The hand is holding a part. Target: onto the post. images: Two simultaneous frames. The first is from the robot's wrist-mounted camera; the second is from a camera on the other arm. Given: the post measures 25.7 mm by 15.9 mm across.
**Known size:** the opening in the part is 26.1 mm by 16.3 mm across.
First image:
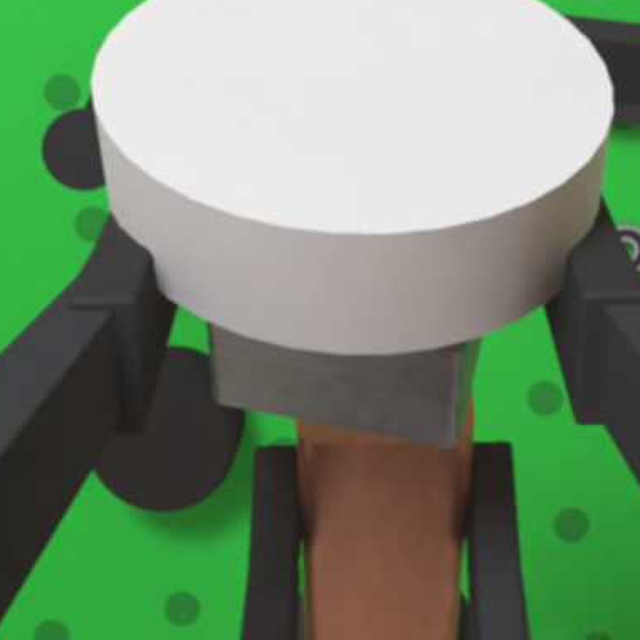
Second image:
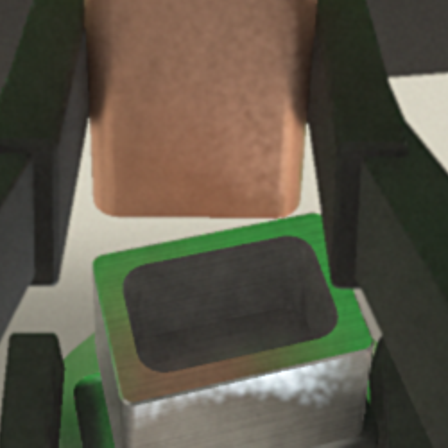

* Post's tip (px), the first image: (385, 396)
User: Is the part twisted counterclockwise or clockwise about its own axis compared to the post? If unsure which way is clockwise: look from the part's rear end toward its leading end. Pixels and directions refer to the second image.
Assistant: Clockwise
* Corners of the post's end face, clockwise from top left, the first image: (299, 355), (468, 352), (476, 440), (294, 444)
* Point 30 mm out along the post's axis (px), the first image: (387, 249)
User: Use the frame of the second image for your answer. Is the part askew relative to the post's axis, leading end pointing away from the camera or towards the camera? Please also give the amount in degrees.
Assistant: 0°
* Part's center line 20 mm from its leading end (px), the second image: (225, 394)
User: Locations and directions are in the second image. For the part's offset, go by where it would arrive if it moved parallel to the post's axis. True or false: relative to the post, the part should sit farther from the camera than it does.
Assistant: True
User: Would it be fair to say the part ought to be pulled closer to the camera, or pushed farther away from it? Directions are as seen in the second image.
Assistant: pushed
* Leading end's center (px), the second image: (229, 300)
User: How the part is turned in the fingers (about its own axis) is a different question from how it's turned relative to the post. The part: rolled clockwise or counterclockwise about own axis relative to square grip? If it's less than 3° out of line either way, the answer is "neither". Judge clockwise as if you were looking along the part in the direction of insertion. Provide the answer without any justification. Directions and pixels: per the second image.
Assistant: Clockwise
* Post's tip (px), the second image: (197, 167)
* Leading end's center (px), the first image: (354, 359)
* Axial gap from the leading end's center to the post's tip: 16.7 mm
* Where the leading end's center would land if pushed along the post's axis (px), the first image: (354, 437)
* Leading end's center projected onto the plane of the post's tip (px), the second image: (233, 212)
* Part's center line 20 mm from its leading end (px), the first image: (354, 252)
